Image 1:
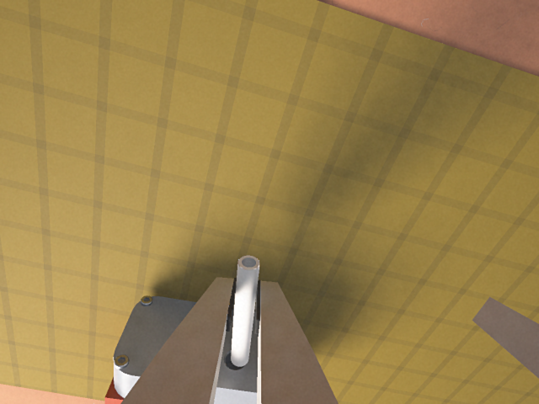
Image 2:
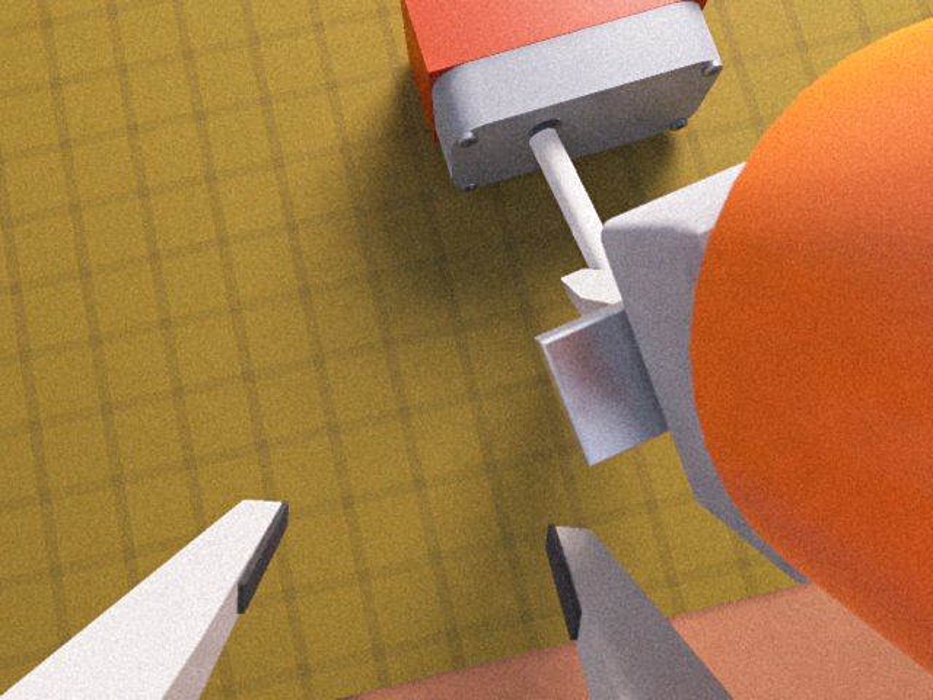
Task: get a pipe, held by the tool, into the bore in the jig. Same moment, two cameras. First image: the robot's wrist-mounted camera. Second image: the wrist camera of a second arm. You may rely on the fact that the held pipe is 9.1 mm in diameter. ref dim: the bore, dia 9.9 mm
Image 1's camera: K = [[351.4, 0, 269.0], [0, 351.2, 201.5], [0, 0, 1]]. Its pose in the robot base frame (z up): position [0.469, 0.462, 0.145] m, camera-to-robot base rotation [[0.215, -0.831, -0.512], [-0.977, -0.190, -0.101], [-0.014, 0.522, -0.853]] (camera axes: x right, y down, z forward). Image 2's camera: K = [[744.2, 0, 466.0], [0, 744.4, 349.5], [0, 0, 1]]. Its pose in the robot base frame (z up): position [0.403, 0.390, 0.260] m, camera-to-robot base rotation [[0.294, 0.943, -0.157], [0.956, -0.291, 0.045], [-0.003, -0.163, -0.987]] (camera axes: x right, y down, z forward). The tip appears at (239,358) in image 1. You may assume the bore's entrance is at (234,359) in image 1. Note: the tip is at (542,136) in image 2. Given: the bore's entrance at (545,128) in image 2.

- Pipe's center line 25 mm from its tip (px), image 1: (242,325)
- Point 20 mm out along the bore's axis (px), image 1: (241,334)
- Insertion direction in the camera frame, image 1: [-0.21, 0.83, 0.51]
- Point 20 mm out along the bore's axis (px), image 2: (565,184)
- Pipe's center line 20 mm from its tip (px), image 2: (568,190)
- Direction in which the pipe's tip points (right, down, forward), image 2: [-0.40, -0.90, 0.15]
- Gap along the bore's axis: 0.0024 m
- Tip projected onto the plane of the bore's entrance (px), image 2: (539,129)
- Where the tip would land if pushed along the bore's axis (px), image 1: (238,361)
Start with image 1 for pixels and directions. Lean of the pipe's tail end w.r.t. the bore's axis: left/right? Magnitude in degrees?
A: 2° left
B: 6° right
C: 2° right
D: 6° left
D
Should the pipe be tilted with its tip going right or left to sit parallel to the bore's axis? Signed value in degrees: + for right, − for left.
-6
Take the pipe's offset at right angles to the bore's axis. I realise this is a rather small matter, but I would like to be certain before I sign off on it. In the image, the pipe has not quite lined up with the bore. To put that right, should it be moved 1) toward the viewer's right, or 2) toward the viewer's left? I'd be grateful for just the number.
2
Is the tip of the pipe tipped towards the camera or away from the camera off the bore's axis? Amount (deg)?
1° away
